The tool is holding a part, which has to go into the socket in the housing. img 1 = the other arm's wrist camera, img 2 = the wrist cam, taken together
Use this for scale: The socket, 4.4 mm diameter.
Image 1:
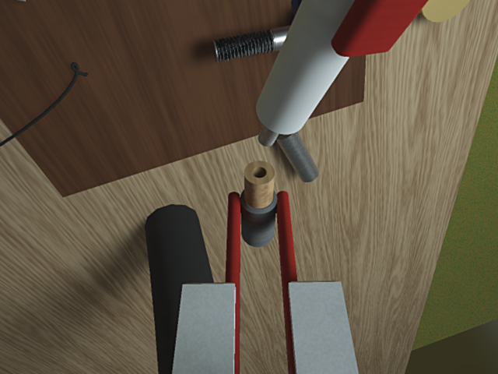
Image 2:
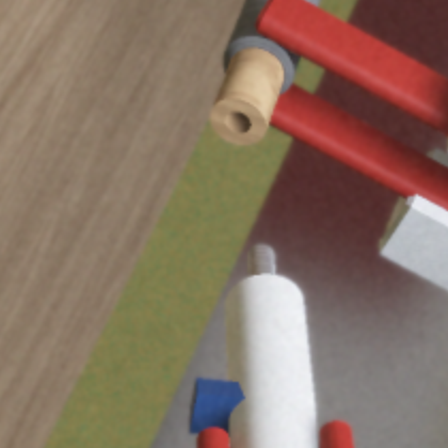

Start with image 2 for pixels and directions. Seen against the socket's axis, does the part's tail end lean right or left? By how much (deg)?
13° right
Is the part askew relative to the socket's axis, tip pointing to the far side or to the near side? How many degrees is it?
14° to the far side
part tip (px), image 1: (265, 139)
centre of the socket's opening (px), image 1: (259, 172)
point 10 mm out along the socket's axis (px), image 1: (260, 150)
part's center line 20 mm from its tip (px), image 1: (293, 88)
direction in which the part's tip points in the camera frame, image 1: [-0.24, 0.41, 0.88]
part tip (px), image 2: (260, 254)
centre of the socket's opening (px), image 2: (238, 122)
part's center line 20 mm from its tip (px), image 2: (266, 343)
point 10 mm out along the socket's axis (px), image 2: (222, 164)
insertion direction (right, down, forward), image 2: [0.24, -0.82, 0.52]
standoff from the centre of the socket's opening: 24.9 mm
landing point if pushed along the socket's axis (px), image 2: (296, 143)
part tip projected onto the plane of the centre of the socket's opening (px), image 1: (263, 198)
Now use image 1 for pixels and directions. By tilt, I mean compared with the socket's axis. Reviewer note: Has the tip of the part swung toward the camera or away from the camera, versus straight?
The tip has swung 12° away from the camera.
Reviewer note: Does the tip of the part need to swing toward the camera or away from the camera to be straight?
The tip needs to swing 12° toward the camera.
